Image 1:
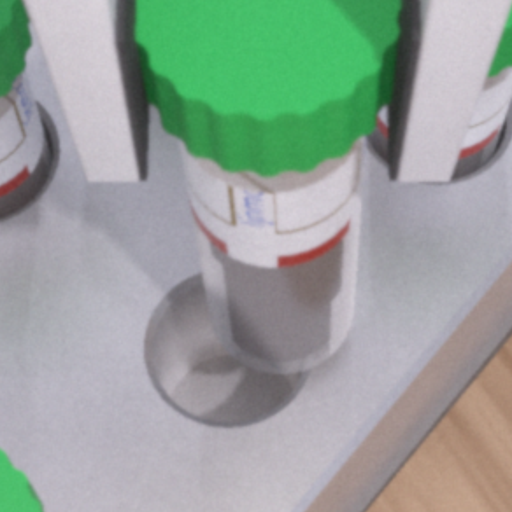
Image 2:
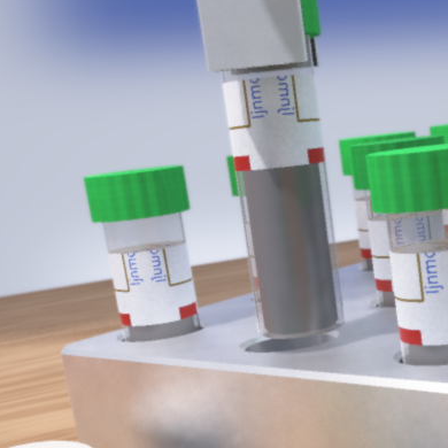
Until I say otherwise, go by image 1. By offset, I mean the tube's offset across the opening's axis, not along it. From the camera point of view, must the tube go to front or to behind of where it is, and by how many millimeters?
To front, 4.4 mm

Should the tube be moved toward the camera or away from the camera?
toward the camera

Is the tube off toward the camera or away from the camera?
away from the camera

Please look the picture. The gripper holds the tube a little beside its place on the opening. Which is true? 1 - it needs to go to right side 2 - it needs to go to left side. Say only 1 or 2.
2

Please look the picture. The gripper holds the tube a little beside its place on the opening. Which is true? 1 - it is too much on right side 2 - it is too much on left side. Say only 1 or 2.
1
